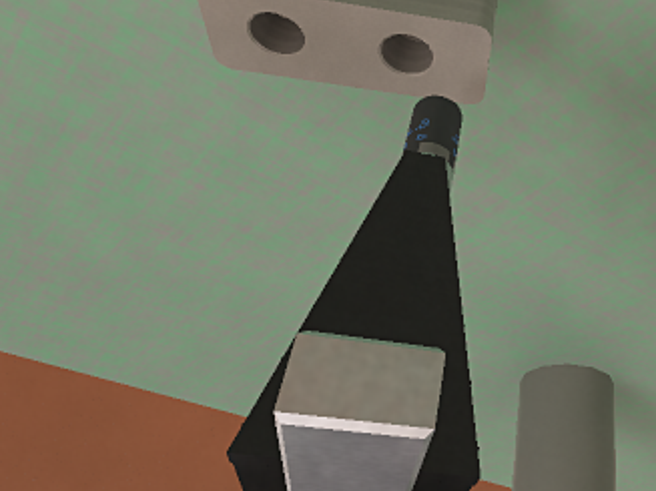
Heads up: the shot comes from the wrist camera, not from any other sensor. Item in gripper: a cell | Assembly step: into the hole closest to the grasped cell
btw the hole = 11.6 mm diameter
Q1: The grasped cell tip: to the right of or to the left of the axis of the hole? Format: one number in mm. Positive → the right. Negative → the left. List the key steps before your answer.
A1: Tip at [438, 114], hole at [406, 55]
Gap along the axis ≈ 15.8 mm
Pushed straight in, it lands at [447, 65]
Its miss has a component of 42.1 px to the right
Scale that way ≈ 4.52 px/mm
Offset = 42.1 / 4.52 = 9.3 mm
Final answer: 9.3
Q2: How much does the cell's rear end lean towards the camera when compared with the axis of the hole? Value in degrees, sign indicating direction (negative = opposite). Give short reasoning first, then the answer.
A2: Tip at [438, 114]
10 mm back along its center line: [432, 143]
If it were straight, that would be at [431, 149]
The difference has a component of 5.4 px nearer to the camera
At about 3.15 px/mm, that's 5.4 / 3.15 = 1.7 mm
Its rear end leans asin(1.7 / 10) = 10° that way, so its tip points further from the camera
Final answer: 10
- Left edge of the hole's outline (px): [380, 49]
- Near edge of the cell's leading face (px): [442, 96]
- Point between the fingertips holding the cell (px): [418, 196]
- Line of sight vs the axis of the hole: 43°
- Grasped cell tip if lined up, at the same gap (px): [394, 105]
